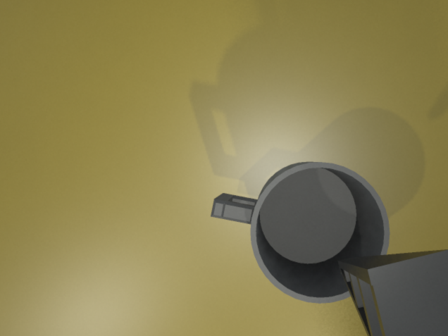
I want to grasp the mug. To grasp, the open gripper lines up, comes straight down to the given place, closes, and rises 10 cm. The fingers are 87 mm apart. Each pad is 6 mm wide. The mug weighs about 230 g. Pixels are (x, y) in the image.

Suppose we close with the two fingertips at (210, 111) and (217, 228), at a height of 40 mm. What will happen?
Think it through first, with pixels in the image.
Way in: clear.
The fingers overlap it by 29 mm from their tips.
They only catch its edge, so the first finger pushes it aside.
Answer: A finger catches its edge, and pushes it aside.
